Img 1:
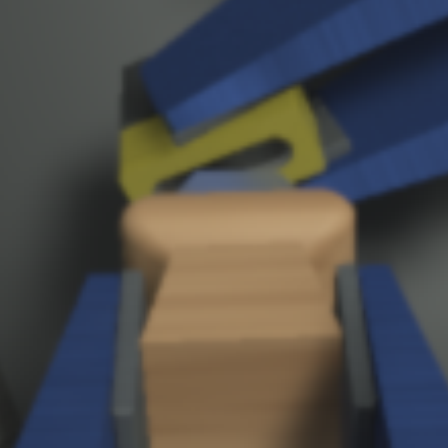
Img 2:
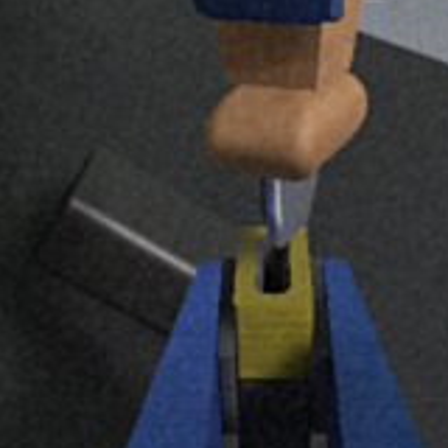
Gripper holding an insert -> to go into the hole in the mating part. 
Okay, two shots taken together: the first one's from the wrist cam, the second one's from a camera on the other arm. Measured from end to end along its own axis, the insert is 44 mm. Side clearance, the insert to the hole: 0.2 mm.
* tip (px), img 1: (236, 176)
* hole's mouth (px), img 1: (222, 173)
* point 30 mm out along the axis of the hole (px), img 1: (234, 304)
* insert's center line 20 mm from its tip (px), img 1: (239, 265)
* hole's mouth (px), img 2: (273, 262)
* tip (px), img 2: (290, 232)
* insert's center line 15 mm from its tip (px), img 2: (290, 137)
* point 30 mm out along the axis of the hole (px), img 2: (271, 75)
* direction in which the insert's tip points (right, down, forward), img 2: [0.00, 0.93, 0.37]
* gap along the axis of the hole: 6 mm
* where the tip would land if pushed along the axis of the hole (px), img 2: (290, 270)
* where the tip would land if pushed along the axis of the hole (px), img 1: (233, 151)
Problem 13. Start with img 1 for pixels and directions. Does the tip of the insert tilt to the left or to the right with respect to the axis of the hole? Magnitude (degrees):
2° right
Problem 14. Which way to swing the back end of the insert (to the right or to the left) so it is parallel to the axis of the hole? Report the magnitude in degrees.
2° right
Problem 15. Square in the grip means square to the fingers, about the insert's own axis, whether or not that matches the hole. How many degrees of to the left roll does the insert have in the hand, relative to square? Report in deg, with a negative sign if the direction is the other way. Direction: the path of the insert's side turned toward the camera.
0
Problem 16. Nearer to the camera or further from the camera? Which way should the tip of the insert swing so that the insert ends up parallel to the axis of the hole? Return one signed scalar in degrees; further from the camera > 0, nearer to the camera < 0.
+1
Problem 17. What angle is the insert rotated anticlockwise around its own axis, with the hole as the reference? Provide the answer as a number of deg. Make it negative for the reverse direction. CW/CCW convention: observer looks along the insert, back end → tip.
-21
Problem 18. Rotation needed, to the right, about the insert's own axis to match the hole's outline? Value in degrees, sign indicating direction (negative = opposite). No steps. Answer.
-21
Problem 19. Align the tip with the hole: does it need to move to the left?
yes
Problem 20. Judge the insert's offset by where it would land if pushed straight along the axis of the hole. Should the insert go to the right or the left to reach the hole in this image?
The left
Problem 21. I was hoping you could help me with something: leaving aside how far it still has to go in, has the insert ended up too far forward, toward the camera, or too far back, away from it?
forward
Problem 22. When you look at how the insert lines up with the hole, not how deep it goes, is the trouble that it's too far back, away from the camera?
No
